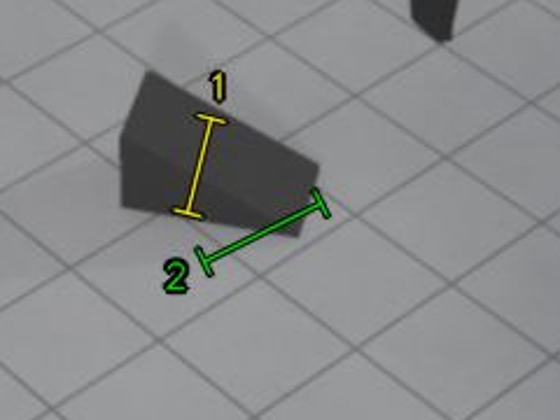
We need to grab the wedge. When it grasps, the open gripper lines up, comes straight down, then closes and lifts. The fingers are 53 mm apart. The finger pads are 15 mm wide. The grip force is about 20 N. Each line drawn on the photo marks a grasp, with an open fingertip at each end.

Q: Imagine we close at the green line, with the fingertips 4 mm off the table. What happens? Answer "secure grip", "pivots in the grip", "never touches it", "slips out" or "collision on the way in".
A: slips out
